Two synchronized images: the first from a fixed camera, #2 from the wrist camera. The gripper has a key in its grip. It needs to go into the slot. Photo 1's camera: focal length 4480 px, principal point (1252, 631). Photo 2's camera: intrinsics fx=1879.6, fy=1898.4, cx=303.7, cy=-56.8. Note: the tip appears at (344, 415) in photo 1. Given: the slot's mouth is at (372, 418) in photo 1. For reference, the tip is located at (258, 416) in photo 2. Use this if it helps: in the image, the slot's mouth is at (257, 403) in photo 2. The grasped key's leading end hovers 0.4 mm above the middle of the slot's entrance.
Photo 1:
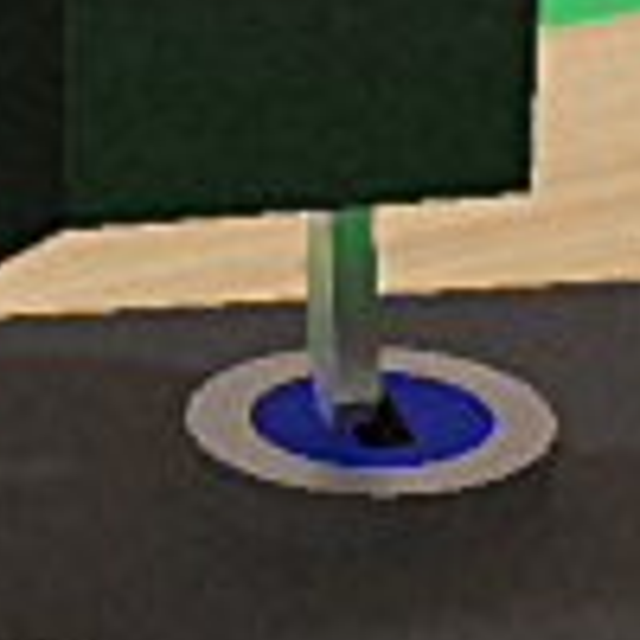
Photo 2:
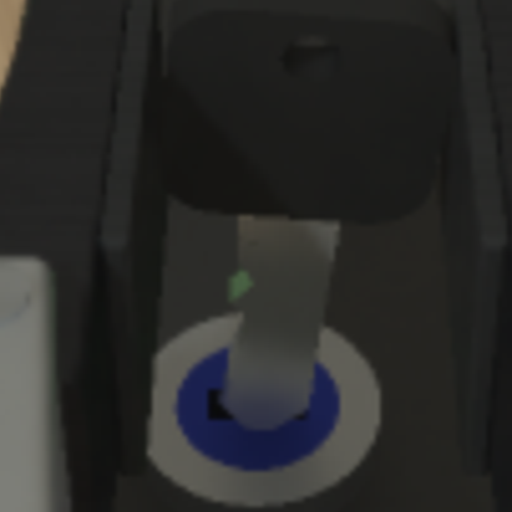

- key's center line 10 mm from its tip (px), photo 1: (338, 254)
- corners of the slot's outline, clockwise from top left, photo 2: (209, 389), (307, 389), (307, 419), (207, 419)
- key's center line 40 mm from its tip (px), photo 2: (311, 50)
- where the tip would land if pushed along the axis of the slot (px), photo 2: (258, 419)
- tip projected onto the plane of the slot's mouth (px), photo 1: (344, 421)
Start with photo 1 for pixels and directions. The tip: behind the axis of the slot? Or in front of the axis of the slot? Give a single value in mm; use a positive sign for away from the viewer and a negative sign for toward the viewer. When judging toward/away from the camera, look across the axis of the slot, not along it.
-0.5
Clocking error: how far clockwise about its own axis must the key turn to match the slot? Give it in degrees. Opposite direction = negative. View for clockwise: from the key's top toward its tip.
0
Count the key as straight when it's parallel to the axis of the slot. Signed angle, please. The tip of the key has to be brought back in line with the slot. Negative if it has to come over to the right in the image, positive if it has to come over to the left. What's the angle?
3°
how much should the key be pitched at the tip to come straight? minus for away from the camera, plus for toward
+7°
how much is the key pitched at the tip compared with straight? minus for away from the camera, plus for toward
-7°
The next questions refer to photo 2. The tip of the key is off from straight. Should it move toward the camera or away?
toward
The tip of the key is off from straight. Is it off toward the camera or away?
away
